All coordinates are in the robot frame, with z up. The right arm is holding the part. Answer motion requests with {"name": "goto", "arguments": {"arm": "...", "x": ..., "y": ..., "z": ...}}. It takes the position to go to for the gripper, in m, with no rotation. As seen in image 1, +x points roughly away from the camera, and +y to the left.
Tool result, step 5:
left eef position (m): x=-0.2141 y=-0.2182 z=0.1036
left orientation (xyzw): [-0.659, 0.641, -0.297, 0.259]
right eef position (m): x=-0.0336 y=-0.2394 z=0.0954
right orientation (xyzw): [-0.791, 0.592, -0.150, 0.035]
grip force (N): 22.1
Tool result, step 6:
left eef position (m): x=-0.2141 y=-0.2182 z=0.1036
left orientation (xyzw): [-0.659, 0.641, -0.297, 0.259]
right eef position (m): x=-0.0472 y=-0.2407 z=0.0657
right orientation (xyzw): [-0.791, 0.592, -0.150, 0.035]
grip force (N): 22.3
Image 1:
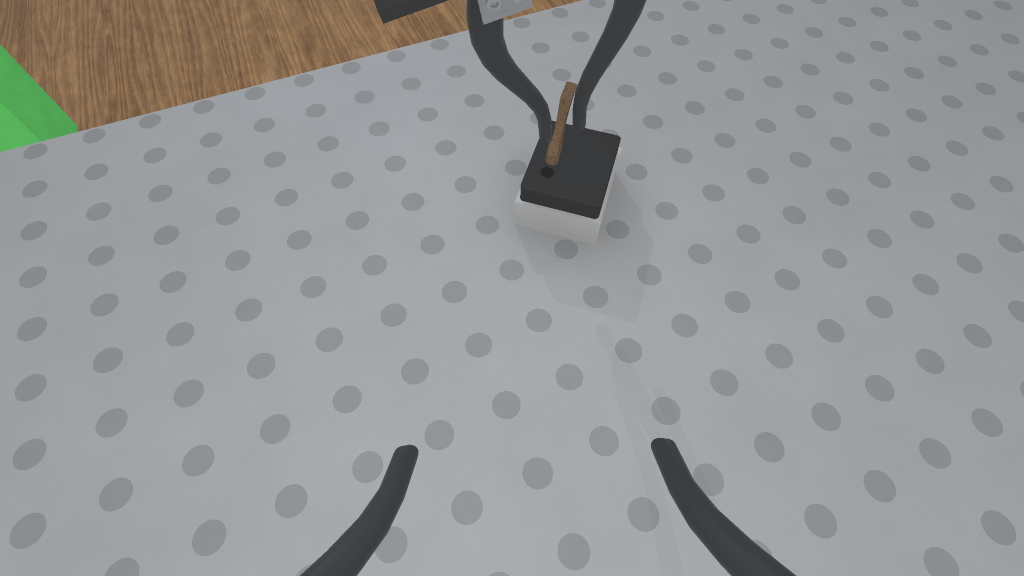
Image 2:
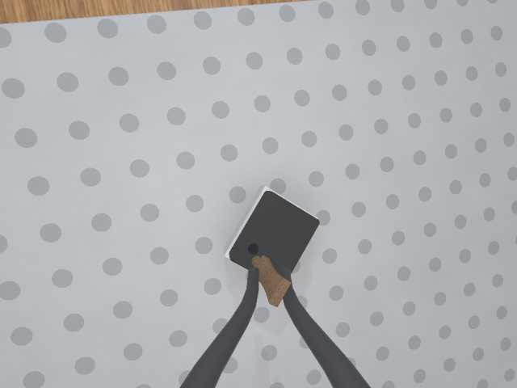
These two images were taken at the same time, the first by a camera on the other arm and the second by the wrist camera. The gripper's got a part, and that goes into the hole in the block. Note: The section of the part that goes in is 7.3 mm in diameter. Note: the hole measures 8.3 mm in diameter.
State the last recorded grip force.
22.3 N
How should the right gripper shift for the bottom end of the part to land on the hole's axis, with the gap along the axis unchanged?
{"name": "goto", "arguments": {"arm": "right", "x": -0.0429, "y": -0.2396, "z": 0.0657}}
